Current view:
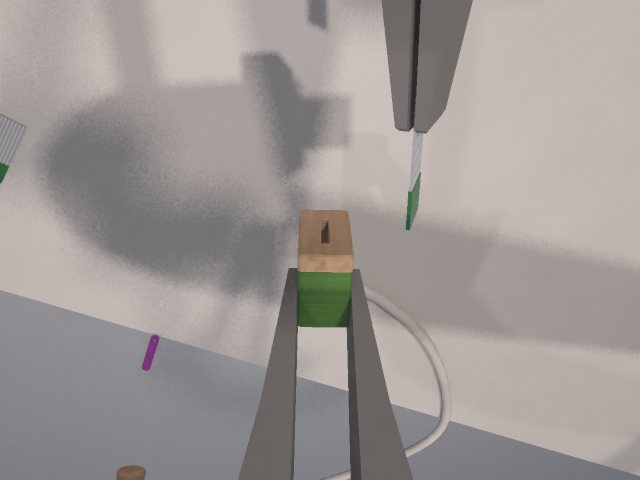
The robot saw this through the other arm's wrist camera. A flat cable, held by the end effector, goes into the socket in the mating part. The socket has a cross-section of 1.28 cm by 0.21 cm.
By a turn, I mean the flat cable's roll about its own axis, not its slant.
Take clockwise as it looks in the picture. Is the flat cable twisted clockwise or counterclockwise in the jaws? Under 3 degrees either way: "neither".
counterclockwise
